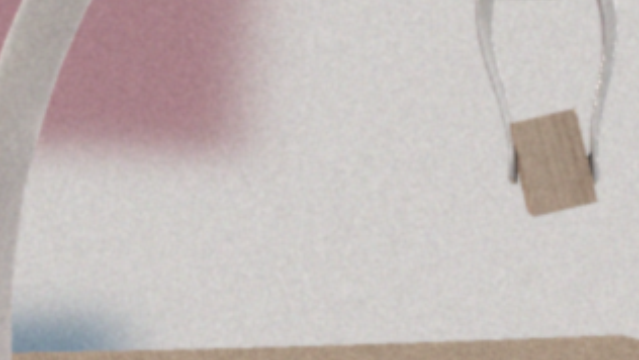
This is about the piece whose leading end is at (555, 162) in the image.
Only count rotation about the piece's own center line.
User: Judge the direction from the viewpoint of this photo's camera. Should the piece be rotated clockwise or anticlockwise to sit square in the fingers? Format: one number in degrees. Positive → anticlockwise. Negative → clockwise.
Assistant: -14
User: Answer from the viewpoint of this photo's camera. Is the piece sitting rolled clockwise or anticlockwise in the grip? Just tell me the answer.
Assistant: Anticlockwise
